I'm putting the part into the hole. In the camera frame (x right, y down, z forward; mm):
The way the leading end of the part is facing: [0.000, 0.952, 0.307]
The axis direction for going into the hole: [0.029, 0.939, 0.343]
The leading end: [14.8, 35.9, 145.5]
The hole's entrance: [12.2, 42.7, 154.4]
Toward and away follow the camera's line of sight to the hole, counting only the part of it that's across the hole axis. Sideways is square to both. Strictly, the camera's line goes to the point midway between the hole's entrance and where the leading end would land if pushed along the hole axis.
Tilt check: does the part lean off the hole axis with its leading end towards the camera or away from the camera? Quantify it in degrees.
Towards, 2°

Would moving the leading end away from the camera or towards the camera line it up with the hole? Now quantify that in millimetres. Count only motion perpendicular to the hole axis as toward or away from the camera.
Away, 5.7 mm

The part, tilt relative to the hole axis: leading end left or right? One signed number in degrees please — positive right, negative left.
-1

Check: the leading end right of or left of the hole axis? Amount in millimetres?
Right, 3.3 mm
